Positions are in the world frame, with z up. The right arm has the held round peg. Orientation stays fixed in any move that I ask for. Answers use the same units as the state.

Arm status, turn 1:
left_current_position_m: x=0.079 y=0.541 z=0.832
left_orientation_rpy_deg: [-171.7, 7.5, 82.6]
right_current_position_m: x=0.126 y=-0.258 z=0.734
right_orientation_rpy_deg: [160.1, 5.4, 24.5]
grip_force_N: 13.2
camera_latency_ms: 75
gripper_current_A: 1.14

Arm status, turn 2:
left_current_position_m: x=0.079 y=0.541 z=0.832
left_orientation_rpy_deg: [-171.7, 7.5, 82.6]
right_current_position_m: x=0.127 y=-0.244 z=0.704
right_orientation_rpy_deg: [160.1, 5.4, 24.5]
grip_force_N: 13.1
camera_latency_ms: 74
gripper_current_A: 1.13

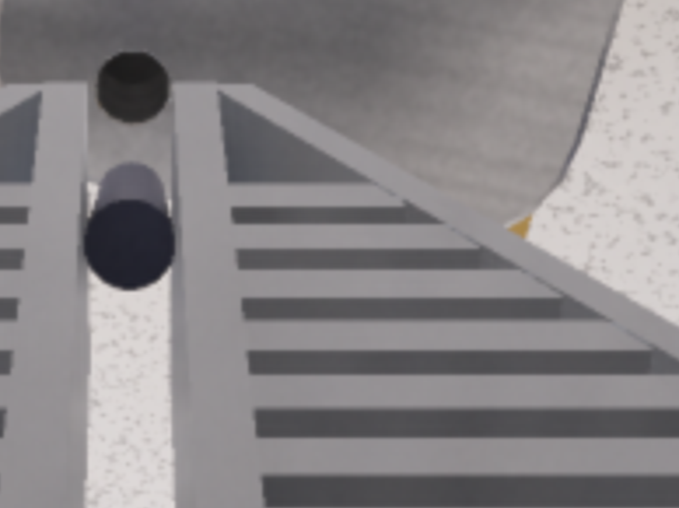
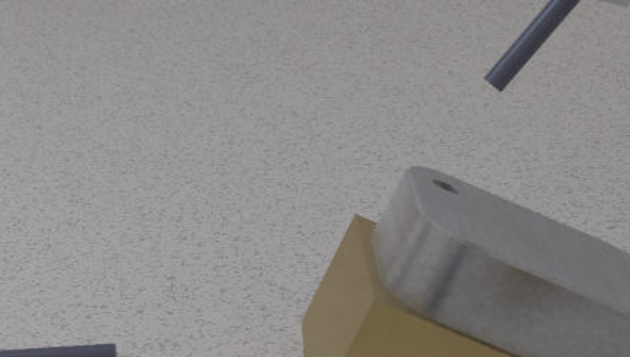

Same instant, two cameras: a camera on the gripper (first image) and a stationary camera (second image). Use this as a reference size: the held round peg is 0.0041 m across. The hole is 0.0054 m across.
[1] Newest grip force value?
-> 13.1 N
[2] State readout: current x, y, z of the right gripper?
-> x=0.127 y=-0.244 z=0.704
